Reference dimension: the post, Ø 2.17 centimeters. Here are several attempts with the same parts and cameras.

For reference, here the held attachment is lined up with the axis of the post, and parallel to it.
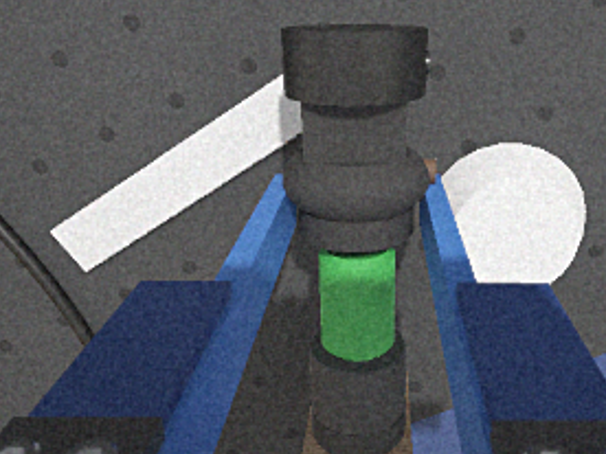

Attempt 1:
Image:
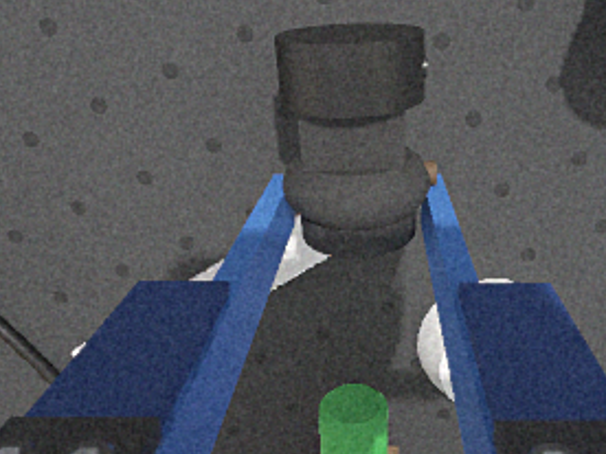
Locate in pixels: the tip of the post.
x=353, y=402

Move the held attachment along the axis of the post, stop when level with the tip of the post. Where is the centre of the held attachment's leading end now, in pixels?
x=360, y=396

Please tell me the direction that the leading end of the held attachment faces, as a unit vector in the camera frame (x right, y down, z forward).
[0.03, 0.92, 0.39]

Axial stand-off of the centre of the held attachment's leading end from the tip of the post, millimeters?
58.0 mm

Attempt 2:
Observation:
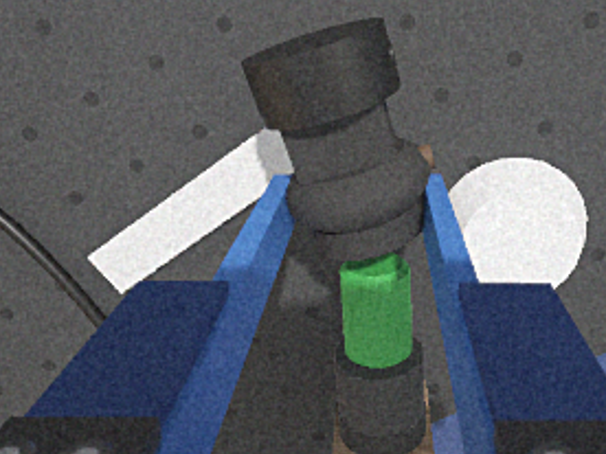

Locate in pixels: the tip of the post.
x=374, y=262

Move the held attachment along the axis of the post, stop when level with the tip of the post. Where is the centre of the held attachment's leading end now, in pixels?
x=375, y=278

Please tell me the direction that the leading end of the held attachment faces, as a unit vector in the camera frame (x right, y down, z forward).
[0.28, 0.89, 0.37]

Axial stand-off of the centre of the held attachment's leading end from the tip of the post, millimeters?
15.3 mm

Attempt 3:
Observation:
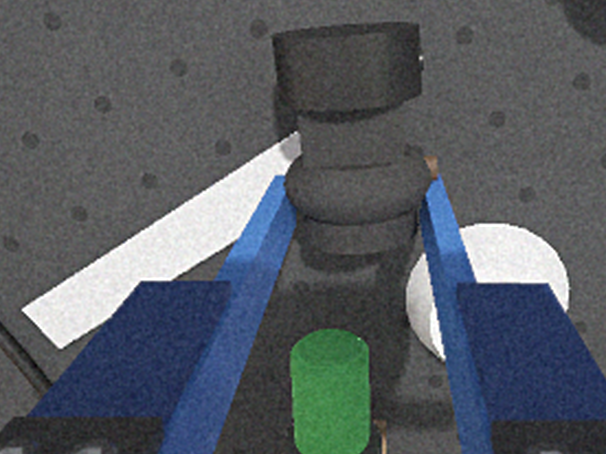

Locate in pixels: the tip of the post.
x=329, y=346

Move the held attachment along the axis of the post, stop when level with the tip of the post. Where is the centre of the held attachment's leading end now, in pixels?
x=362, y=321

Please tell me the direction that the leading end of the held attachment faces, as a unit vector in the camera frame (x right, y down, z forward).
[0.07, 0.94, 0.34]

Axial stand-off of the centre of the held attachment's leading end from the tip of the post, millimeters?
29.4 mm

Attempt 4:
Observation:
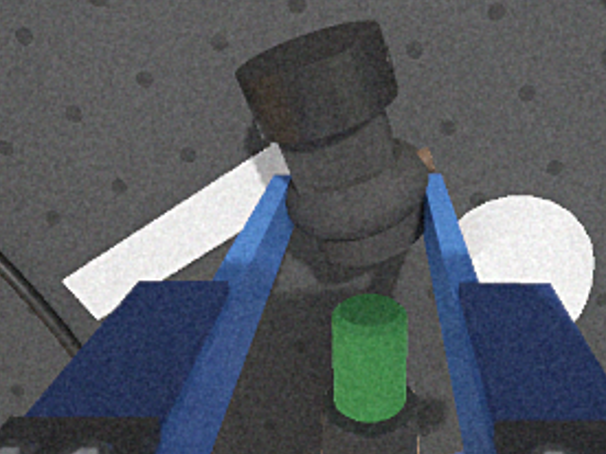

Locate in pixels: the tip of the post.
x=369, y=309

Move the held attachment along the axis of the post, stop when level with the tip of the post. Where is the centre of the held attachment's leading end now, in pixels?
x=373, y=299

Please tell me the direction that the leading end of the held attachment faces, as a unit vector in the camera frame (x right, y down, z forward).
[0.30, 0.85, 0.44]

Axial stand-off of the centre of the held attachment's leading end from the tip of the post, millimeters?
21.7 mm

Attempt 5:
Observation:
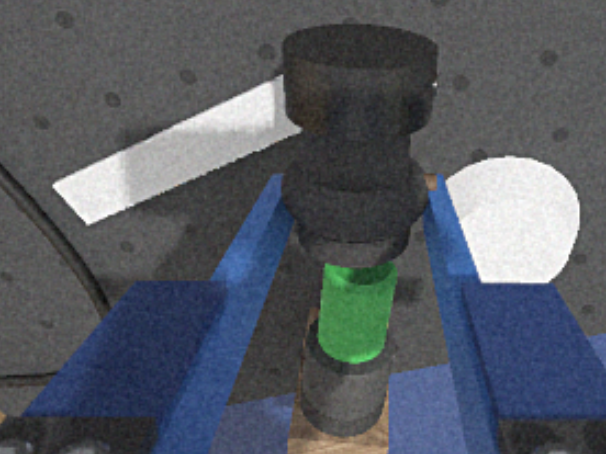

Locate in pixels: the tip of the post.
x=361, y=264

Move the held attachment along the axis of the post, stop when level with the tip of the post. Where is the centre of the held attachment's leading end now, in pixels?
x=349, y=264

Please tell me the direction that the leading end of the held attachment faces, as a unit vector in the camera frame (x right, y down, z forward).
[-0.04, 0.86, 0.51]

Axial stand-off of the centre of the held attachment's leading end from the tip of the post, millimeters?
11.3 mm

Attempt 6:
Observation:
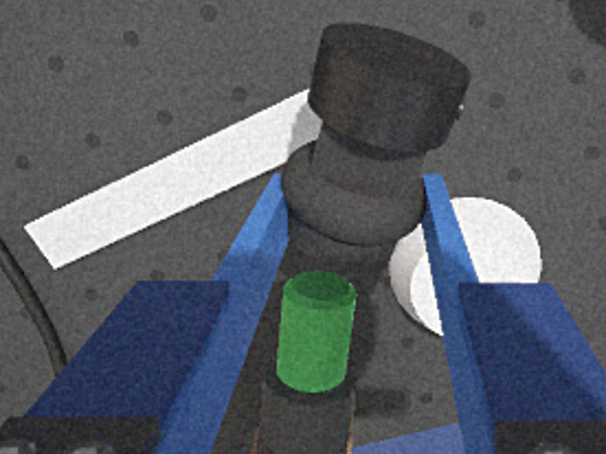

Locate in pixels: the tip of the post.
x=320, y=284

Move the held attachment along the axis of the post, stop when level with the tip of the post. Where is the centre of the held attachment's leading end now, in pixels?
x=333, y=290

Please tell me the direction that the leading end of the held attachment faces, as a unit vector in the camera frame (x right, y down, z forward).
[-0.28, 0.82, 0.50]

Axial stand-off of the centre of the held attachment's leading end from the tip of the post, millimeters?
18.6 mm

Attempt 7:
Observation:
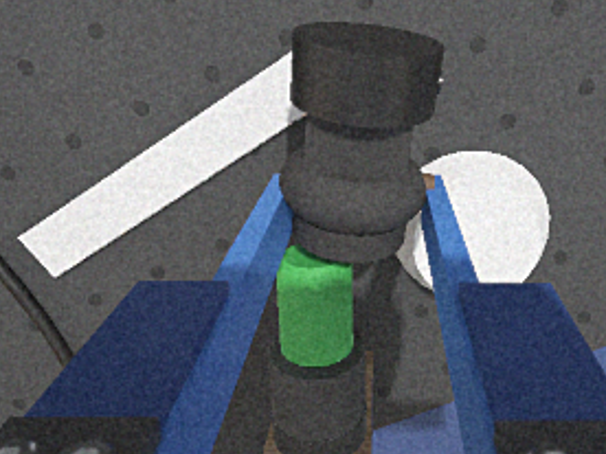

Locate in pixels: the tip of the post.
x=313, y=254

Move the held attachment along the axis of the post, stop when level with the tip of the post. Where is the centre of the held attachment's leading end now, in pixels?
x=348, y=254

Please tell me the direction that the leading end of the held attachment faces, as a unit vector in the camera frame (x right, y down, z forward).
[-0.11, 0.89, 0.43]

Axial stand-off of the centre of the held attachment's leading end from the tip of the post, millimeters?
6.8 mm
